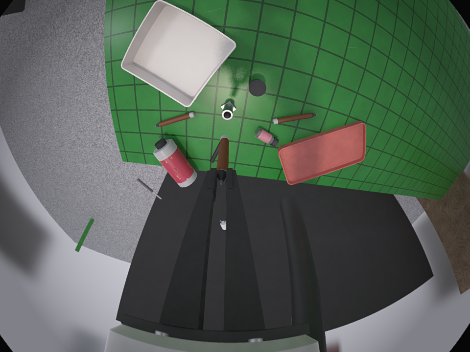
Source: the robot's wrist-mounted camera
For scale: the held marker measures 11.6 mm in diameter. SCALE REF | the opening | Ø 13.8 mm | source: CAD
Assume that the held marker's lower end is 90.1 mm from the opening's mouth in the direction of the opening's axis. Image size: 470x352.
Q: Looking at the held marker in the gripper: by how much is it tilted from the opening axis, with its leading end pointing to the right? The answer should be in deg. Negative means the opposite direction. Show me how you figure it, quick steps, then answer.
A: Leading end at (224, 138)
50 mm back along its center line: (223, 156)
If it were straight, that would be at (221, 160)
The difference has a component of 0.9 px to the right
At about 0.92 px/mm, that's 0.9 / 0.92 = 1.0 mm
Its back end leans asin(1.0 / 50) = 1° that way, so its leading end points to the left
Answer: -1

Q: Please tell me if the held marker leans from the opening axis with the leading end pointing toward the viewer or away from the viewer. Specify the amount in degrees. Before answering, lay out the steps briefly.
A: If it were straight, the held marker would be seen about 29° from end-on
It's seen about 23° from end-on
Its back end leans 29 - 23 = 6° toward the viewer, so its leading end points away from the viewer
Answer: Away, 6°

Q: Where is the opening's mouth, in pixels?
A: (227, 115)

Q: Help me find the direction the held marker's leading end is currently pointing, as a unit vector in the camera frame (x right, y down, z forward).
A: [0.00, -0.57, 0.82]

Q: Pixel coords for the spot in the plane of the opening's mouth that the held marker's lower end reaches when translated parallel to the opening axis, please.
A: (228, 115)
